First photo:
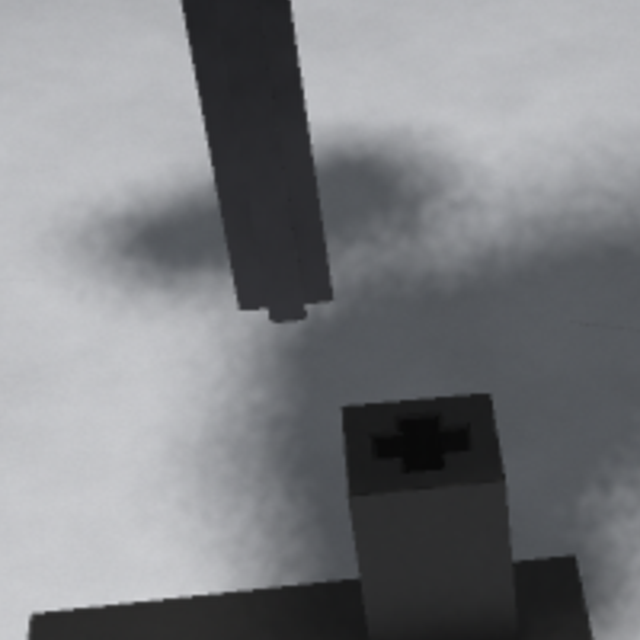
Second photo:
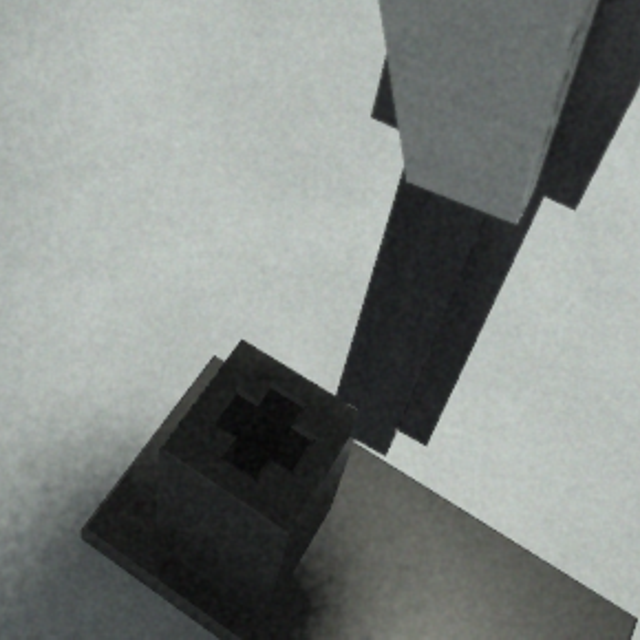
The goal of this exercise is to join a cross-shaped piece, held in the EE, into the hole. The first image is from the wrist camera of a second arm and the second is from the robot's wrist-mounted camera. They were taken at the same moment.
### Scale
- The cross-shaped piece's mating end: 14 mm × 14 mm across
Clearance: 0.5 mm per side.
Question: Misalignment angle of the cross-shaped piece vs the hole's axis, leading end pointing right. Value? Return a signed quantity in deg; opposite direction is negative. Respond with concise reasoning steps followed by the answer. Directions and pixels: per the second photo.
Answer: Leading end at [387, 408]
30 mm back along its center line: [432, 290]
If it were straight, that would be at [432, 290]
The difference has a component of 0.0 px left
At about 8.61 px/mm, that's 0.0 / 8.61 = 0.0 mm
Its top leans asin(0.0 / 30) = 0° that way
Answer: 0
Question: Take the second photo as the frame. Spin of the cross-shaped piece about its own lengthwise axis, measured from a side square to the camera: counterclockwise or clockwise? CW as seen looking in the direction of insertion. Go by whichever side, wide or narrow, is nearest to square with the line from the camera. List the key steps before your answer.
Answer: Across its leading end, its midline runs from [348, 387] to [426, 430]
Square to the camera, that would run from [346, 390] to [428, 426]
So it's rolled about 5° clockwise
Answer: clockwise
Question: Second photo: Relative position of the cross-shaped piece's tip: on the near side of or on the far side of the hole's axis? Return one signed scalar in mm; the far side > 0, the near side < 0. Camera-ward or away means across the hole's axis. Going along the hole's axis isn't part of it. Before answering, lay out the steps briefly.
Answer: The second photo: leading end at [387, 408], hole at [263, 429]
The first photo: leading end at [286, 300], hole at [421, 441]
Let g be the gap along the axis, d the offset away from the second photo's camera, and s the offset to the right in the second photo
s ≈ 17.0 mm
In the second photo it looks 6.3 mm out along the axis: 0.44 g + 0.89 d - 0.1 s = 6.3
In the first photo it looks 23.0 mm out along the axis: 0.81 g - 0.57 d - 0.16 s = 23.0
Solving: g = 28.3 mm, d = -5.0 mm
Answer: -5.0
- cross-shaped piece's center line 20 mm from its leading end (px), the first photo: [266, 180]
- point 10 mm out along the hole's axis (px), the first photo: [415, 390]
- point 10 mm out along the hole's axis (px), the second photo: [269, 401]
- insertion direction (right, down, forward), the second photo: [-0.09, 0.68, 0.73]
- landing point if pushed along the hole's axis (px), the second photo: [355, 490]
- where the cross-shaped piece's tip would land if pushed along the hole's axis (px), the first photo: [311, 450]
